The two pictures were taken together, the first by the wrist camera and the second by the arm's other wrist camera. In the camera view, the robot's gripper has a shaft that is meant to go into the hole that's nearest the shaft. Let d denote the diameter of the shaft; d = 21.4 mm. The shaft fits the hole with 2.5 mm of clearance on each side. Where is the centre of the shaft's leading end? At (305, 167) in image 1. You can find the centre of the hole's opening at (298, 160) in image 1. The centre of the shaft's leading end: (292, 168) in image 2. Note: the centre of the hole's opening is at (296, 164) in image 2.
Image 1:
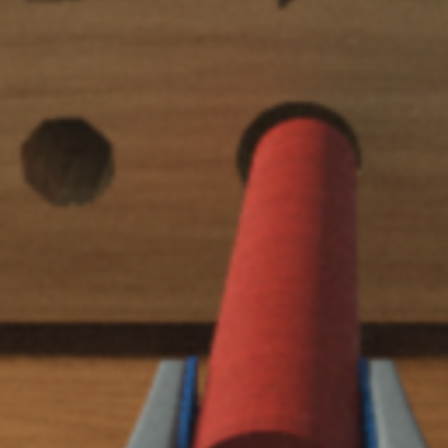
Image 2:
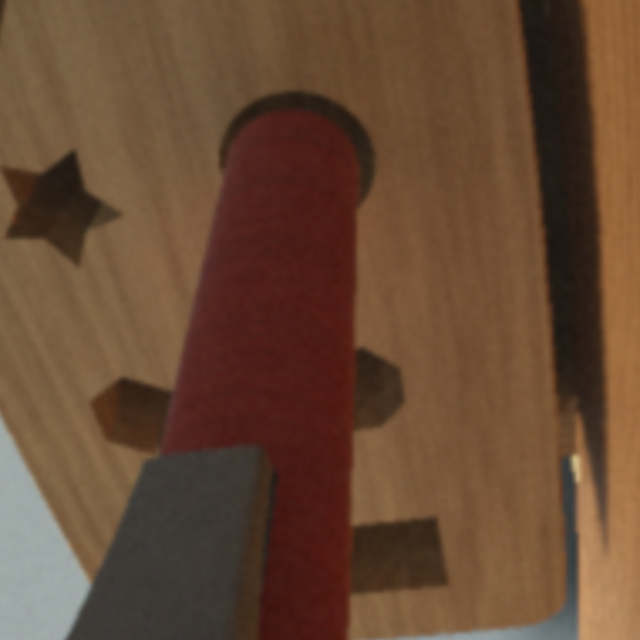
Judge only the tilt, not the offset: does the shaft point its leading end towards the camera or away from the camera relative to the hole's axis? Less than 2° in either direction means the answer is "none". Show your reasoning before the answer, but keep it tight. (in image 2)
Leading end at (292, 168)
50 mm back along its center line: (267, 369)
If it were straight, that would be at (255, 350)
The difference has a component of 17.4 px away from the camera
At about 6.53 px/mm, that's 17.4 / 6.53 = 2.7 mm
Its rear end leans asin(2.7 / 50) = 3° that way, so its leading end points towards the camera
Final answer: towards
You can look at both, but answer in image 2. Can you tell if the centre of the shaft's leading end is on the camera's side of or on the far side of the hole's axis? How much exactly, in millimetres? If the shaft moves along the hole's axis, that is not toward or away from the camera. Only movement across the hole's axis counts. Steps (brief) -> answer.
Image 2: leading end at (292, 168), hole at (296, 164)
Image 1: leading end at (305, 167), hole at (298, 160)
Let g be the gap along the axis, d the offset away from image 2's camera, and s the offset to the right in image 2
s ≈ -0.5 mm
In image 2 it looks 0.8 mm out along the axis: 0.44 g + 0.9 d = 0.8
In image 1 it looks 1.5 mm out along the axis: 0.37 g - 0.41 d + 0.83 s = 1.5
Solving: g = 4.0 mm, d = -1.1 mm
Final answer: 1.1 mm to the camera's side
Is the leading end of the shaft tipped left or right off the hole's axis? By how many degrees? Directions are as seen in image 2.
2° left
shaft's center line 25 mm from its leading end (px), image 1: (299, 221)
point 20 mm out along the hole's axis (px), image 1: (300, 199)
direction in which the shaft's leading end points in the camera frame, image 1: [0.06, -0.52, 0.85]
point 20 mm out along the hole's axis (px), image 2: (285, 221)
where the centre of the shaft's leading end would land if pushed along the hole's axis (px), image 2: (294, 157)
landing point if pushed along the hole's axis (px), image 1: (304, 160)
